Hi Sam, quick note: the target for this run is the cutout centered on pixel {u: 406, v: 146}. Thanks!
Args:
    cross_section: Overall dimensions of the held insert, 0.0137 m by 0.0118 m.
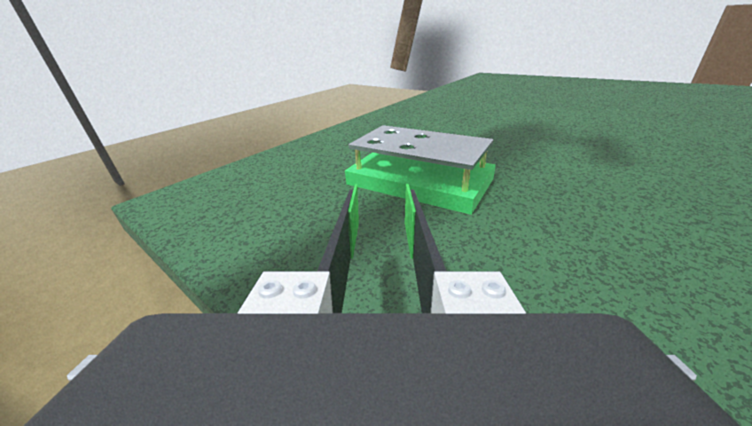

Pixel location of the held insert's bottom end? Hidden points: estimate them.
[397, 69]
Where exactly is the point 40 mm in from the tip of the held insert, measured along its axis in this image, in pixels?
[409, 11]
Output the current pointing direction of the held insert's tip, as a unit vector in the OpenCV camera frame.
[-0.21, 0.84, 0.50]
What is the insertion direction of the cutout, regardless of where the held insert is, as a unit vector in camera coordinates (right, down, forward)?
[0.05, 0.85, 0.53]
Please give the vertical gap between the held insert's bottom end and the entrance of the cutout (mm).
62.2 mm
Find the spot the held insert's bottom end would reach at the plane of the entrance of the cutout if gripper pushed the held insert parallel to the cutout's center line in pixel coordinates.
[398, 143]
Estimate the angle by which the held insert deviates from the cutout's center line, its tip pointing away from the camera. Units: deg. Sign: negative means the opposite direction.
-2.0
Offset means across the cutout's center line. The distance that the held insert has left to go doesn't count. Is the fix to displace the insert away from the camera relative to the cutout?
No
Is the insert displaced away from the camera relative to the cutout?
Yes
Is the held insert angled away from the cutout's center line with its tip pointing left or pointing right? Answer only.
Left
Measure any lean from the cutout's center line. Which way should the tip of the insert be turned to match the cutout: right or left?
Right
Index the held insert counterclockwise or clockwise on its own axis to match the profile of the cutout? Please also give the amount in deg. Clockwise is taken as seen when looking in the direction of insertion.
Unclear from this view: probably between 11.0° clockwise and 17.0° counterclockwise. I'd look again from closer, or from another side.
